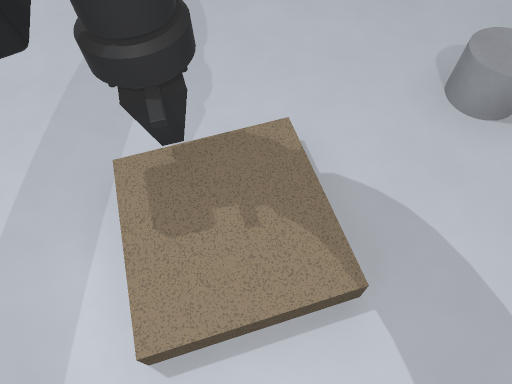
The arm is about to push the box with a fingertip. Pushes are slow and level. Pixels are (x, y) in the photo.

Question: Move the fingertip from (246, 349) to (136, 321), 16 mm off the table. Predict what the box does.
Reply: It slides, and turns clockwise by about 20° (seen from above).
